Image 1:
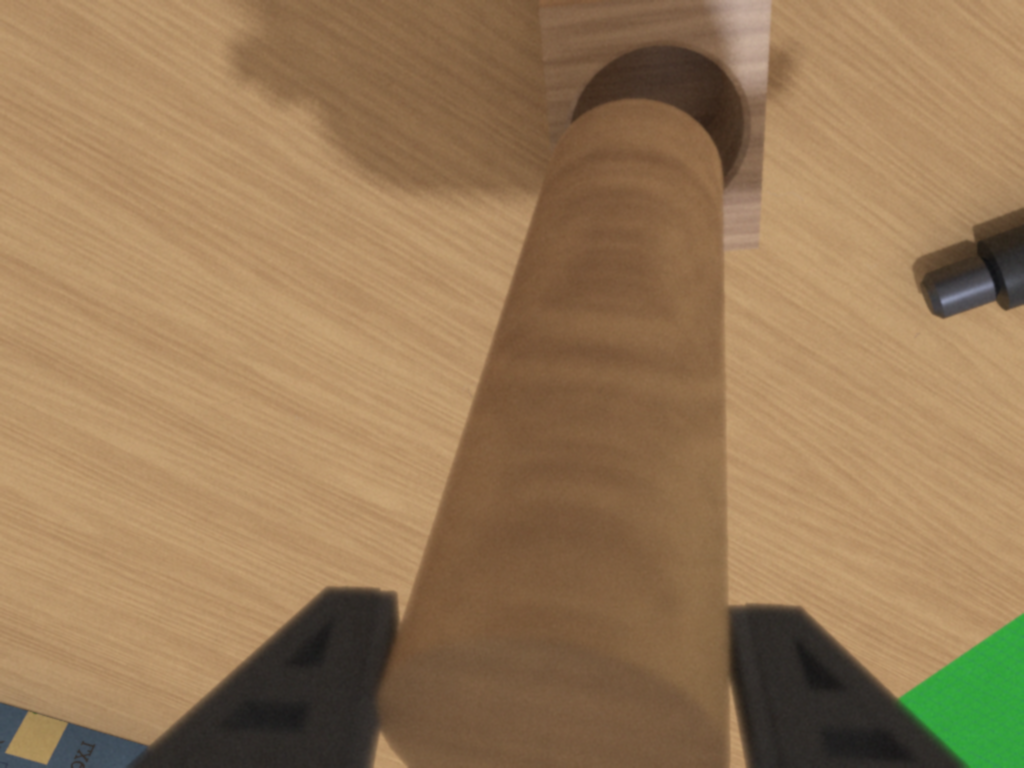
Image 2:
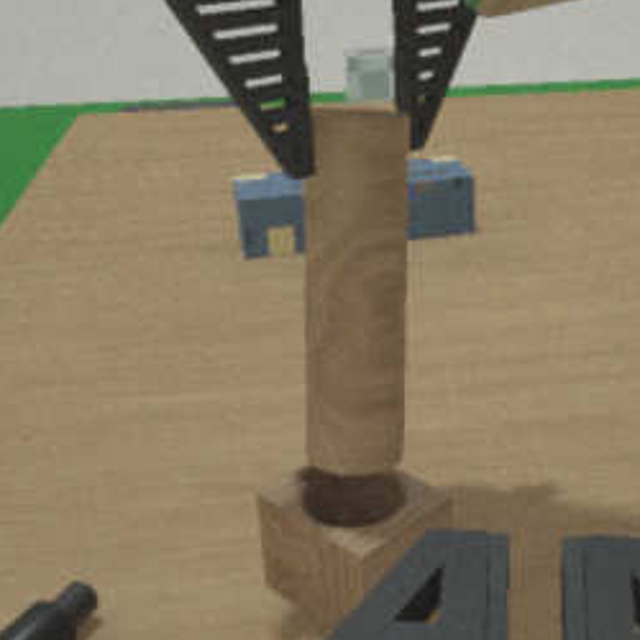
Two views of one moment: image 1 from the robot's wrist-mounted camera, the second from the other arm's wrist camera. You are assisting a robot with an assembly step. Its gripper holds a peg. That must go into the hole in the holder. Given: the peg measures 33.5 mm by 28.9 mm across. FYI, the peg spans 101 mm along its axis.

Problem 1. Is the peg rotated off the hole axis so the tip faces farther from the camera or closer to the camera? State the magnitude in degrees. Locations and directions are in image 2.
closer, 8°
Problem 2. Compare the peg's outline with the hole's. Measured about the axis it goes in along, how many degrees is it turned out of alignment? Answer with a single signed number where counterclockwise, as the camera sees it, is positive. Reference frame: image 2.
-7 degrees
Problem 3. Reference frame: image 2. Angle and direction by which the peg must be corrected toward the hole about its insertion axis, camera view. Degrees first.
7° counterclockwise
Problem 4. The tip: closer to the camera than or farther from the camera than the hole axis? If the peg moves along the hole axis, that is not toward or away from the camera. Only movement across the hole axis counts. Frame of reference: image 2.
farther
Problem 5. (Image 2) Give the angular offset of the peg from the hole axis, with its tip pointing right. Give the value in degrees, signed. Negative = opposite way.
-3
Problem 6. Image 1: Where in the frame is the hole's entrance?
(656, 136)
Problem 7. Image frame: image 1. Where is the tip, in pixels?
(633, 183)
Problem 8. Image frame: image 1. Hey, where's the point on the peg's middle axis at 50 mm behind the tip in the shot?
(605, 365)
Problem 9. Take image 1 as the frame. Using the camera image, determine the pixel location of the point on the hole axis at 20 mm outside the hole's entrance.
(668, 180)
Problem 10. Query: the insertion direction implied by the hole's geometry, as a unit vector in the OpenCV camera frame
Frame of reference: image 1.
[0.05, -0.56, 0.83]
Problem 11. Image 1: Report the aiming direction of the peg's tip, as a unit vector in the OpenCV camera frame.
[0.18, -0.62, 0.76]
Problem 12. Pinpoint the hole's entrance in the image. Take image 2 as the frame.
(353, 494)
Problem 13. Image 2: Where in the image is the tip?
(355, 453)
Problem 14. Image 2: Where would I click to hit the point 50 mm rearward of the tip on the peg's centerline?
(355, 292)
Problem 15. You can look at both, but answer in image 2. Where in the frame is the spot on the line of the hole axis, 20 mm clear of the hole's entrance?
(350, 437)
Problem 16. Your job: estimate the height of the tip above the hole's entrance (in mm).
10.3 mm
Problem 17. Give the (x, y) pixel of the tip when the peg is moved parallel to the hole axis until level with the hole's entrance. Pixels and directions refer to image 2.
(356, 482)
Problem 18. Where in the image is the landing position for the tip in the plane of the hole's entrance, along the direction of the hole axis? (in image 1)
(629, 160)
